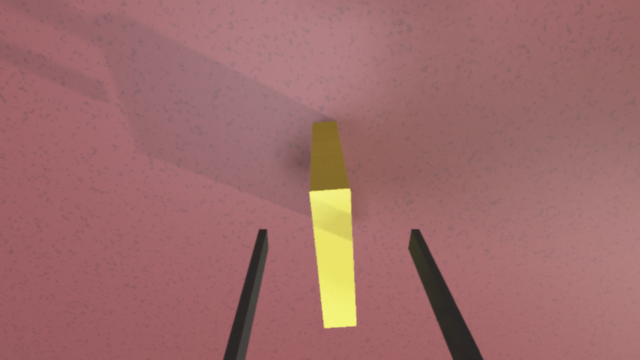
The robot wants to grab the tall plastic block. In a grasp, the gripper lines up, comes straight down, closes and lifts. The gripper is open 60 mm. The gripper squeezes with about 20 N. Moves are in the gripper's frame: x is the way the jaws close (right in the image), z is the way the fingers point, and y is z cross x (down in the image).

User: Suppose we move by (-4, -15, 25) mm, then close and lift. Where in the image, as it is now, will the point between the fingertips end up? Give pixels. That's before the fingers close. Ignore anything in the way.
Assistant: (328, 180)

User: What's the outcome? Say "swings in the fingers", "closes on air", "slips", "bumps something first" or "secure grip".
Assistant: secure grip

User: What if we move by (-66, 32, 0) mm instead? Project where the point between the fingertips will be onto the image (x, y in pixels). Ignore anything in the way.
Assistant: (196, 294)

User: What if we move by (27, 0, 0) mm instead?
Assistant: (402, 238)

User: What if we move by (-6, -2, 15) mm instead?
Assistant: (323, 214)

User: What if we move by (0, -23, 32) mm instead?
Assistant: (336, 159)

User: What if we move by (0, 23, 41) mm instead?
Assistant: (332, 227)

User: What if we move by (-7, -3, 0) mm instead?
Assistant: (322, 232)

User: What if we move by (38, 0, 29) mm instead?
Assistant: (410, 203)
